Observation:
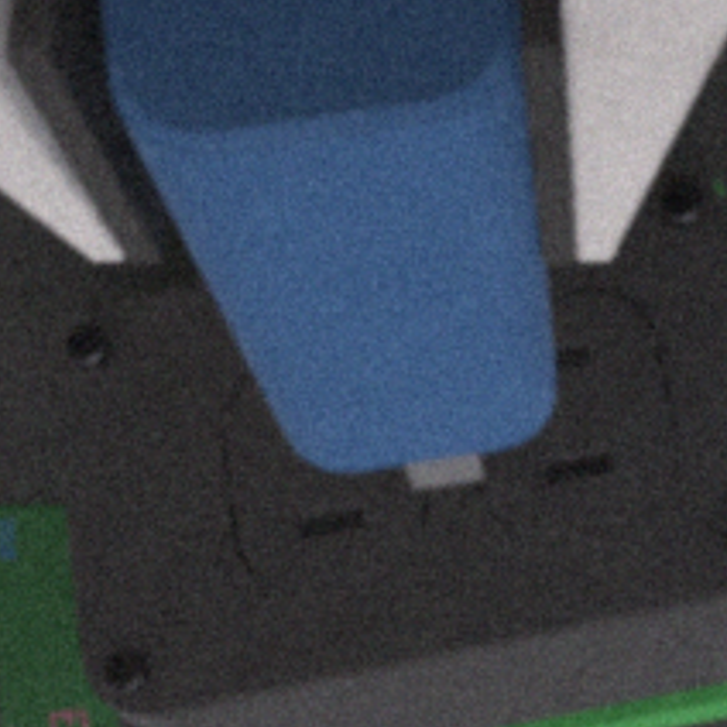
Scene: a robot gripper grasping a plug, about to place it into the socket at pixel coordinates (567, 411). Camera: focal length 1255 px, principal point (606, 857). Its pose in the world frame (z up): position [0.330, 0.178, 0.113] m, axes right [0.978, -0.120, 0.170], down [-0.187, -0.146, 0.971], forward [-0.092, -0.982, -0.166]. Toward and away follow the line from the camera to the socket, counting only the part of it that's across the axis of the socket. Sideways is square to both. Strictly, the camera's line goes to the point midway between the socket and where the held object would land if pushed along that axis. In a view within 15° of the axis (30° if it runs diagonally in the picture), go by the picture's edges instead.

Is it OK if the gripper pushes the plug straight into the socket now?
No. Swing the plug's tail end 6° to the left, pivoting on its tip. Shift the plug 12 mm to the right and 6 mm away from the viewer. Then push it straight in.
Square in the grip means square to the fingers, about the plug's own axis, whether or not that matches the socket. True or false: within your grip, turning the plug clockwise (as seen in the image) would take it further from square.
False
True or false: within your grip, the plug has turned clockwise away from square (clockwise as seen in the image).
False
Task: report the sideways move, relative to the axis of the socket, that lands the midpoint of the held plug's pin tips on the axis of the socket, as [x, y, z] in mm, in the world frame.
[10.4, 0.0, -8.4]
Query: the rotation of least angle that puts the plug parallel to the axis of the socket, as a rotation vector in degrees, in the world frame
[1, 0, 6]
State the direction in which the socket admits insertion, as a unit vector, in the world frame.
[0.00, -1.00, 0.00]
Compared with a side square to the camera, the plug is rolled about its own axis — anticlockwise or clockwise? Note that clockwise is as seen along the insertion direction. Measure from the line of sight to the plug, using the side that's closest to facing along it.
clockwise
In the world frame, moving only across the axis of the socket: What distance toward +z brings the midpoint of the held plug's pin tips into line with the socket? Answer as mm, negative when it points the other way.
-8
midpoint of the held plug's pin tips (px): (439, 414)
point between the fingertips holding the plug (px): (359, 144)
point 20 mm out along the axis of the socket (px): (534, 302)
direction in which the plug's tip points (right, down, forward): [0.01, 0.18, 0.98]
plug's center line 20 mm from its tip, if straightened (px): (372, 284)
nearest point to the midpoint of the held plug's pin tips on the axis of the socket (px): (535, 305)
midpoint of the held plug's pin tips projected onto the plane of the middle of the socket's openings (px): (485, 505)
